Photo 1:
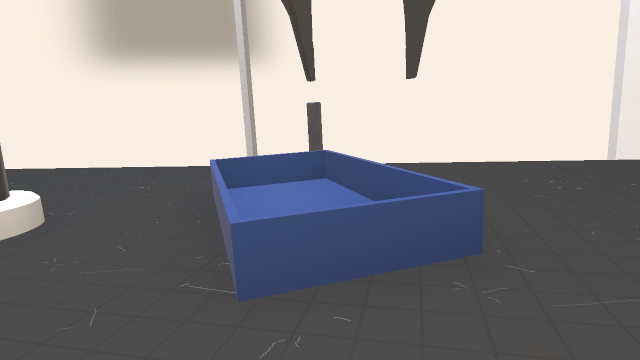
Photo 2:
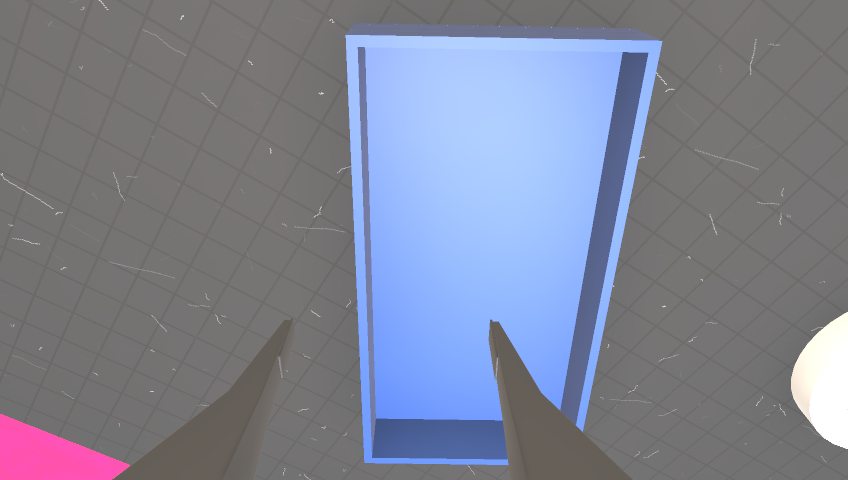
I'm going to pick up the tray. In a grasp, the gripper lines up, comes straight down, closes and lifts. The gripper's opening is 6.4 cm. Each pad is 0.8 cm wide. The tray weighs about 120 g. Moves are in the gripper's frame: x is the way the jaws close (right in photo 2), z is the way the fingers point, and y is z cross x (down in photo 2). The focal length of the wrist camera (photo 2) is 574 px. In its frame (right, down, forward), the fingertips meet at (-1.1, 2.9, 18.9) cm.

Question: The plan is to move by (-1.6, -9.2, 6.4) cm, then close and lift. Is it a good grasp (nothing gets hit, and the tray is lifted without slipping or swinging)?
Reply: No

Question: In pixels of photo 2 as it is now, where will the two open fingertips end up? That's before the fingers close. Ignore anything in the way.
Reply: (260, 5) and (442, 6)

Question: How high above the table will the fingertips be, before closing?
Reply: 2.0 cm

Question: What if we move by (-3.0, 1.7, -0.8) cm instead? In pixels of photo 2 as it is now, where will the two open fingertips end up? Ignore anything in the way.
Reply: (202, 385) and (396, 386)

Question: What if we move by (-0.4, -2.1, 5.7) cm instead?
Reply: (308, 200) and (469, 201)
